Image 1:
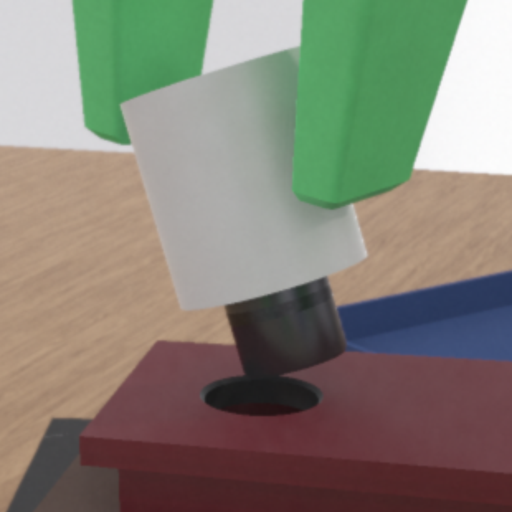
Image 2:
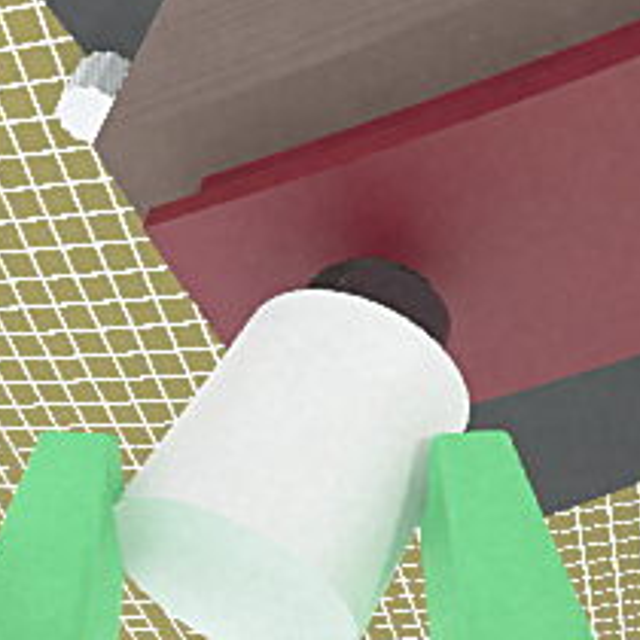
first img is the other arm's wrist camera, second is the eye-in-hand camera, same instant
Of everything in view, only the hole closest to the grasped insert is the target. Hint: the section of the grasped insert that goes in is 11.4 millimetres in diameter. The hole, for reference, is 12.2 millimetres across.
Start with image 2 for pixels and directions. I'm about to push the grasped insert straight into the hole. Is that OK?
Not yet. Tilt the grasped insert's rear end 18° right and 3° toward the camera, pivoting on its tip. Shift the grasped insert 2 mm left and 3 mm away from the camera. Then guide it straight in.
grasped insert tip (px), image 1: (296, 362)
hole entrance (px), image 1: (261, 394)
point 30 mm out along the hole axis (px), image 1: (261, 119)
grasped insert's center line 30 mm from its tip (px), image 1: (218, 94)
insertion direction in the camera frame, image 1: [0.06, 0.95, 0.30]
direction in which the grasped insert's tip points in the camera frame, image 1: [0.30, 0.95, 0.08]
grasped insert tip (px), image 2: (394, 311)
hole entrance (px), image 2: (370, 310)
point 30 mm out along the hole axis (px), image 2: (339, 571)
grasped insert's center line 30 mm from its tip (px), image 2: (240, 566)
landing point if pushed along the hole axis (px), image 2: (396, 287)
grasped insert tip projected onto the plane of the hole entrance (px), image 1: (295, 391)

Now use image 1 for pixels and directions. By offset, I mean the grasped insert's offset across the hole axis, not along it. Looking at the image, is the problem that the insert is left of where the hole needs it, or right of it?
It's right of it.

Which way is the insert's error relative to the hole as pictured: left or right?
Right
